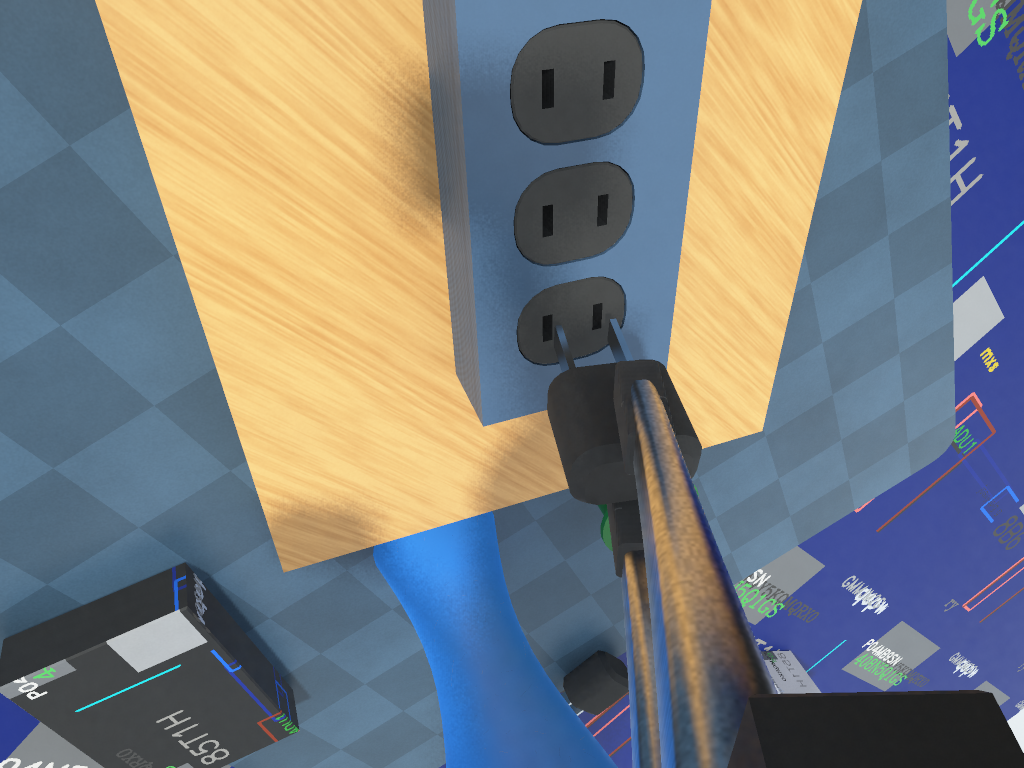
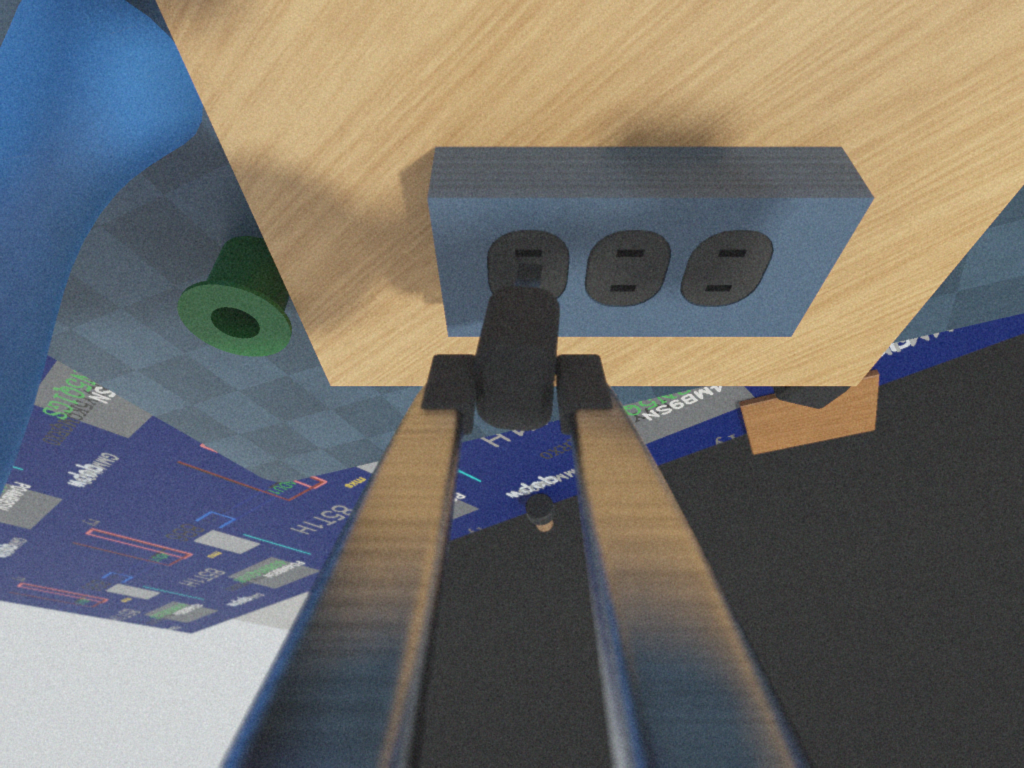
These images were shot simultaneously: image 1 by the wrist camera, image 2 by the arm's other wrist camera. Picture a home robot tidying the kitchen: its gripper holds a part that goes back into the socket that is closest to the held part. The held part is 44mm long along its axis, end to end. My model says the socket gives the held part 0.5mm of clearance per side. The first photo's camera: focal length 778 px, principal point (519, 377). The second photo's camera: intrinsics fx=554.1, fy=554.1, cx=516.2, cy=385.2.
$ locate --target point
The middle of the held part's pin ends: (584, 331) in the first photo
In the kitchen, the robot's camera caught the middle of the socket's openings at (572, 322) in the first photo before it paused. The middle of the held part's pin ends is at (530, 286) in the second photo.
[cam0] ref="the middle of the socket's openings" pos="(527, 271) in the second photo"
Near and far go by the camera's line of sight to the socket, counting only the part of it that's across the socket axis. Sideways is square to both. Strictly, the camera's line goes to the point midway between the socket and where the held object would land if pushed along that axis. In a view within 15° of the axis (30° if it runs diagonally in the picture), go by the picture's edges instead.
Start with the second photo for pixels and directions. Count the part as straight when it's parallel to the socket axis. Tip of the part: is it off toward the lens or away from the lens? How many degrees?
Away from the lens, 11°

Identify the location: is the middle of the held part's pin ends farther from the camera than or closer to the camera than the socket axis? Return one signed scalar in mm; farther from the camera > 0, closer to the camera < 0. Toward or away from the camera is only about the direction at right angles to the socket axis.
1

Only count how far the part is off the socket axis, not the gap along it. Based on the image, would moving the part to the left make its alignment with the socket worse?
No

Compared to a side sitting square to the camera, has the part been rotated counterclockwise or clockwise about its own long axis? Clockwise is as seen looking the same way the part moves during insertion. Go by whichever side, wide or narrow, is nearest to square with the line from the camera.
counterclockwise

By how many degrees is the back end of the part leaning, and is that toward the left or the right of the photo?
6°, toward the left.

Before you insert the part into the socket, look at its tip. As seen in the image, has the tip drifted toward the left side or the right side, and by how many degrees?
The right side, 6 degrees
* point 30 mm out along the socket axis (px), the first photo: (631, 398)
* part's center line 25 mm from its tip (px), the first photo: (613, 409)
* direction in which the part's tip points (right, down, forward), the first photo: [-0.18, -0.68, 0.71]
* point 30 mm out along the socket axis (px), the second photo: (529, 354)
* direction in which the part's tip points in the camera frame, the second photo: [0.10, -0.68, 0.73]
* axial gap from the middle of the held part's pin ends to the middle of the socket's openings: 5 mm
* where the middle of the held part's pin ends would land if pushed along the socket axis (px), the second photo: (530, 272)
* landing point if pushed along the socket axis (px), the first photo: (575, 319)
